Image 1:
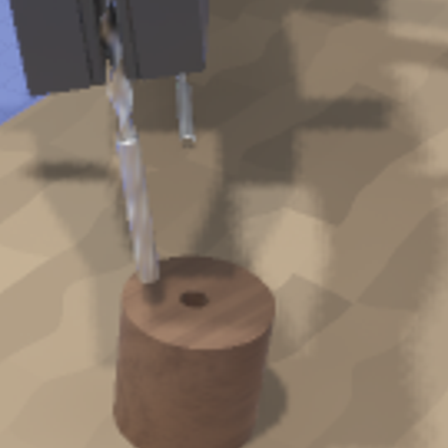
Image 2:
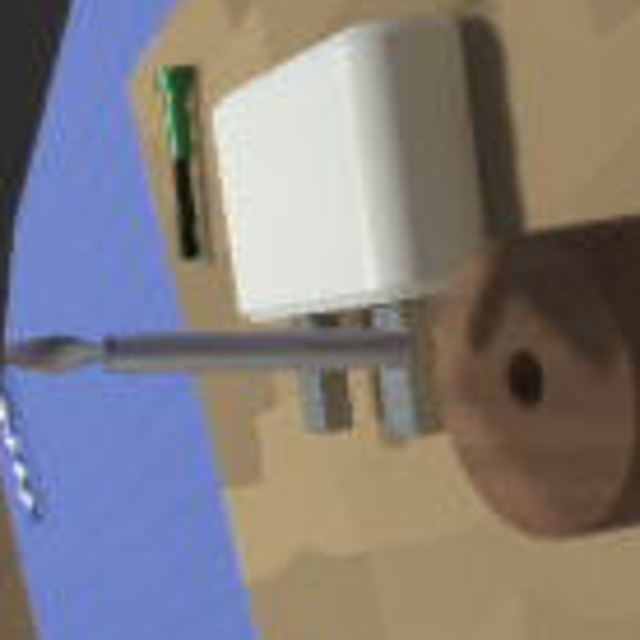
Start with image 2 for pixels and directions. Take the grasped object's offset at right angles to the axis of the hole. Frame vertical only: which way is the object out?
Toward the top

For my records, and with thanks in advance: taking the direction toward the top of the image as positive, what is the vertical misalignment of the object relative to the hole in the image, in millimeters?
+4.2 mm

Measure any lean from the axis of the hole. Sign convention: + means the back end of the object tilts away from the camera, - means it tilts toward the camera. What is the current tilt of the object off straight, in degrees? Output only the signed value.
+7.3

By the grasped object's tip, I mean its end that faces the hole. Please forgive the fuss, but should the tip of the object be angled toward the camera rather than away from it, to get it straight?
No

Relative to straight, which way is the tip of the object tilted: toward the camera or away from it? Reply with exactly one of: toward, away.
toward

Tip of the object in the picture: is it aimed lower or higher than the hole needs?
lower

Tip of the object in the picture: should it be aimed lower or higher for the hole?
higher

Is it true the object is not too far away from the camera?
No

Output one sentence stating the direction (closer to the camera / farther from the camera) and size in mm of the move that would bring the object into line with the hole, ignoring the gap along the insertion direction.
Move it 7.0 mm closer to the camera.
